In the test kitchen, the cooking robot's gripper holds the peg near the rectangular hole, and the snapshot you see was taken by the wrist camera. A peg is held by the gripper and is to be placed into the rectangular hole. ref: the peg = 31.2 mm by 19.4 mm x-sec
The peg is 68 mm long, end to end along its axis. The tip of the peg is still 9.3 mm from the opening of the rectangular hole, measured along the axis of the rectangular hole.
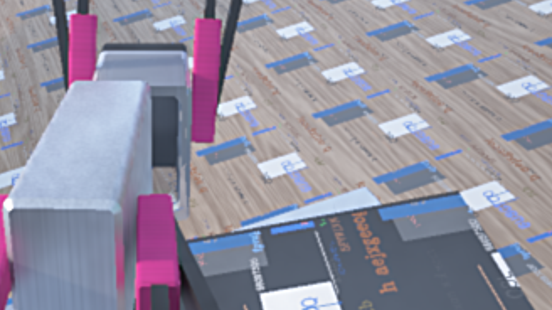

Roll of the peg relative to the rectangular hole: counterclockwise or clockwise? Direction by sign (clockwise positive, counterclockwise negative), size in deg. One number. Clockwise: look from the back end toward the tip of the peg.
-0.6
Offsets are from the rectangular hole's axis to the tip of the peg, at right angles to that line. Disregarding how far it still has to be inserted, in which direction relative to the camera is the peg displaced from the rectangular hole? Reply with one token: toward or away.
toward
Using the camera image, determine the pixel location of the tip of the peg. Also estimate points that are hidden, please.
[112, 141]
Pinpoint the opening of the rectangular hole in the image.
[141, 155]
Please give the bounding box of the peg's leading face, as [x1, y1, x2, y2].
[75, 84, 147, 194]
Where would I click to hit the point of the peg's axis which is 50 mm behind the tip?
[82, 236]
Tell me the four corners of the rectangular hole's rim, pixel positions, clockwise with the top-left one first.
[99, 95], [181, 95], [179, 211], [103, 211]
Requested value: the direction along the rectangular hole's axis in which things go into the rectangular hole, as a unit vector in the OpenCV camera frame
[0.03, -0.43, 0.90]
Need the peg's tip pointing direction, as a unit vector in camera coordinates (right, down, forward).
[0.09, -0.42, 0.90]
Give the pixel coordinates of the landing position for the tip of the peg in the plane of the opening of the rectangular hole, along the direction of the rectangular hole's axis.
[114, 128]
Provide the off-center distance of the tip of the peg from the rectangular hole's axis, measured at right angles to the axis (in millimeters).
10.1 mm
